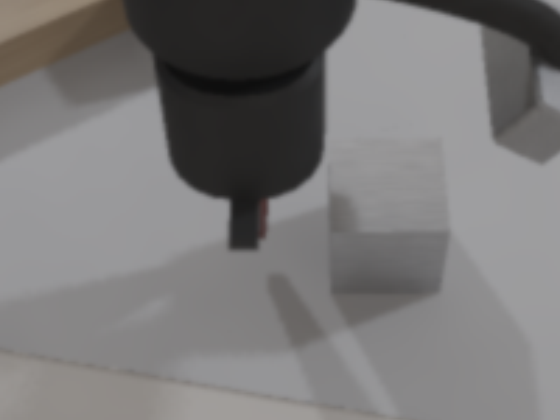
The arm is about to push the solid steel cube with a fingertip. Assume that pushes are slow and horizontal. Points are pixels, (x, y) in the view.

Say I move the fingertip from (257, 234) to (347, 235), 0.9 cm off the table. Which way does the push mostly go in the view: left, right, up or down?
right

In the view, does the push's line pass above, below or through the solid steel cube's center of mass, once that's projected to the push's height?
Through it

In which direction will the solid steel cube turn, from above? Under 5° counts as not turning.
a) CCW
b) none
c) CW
b
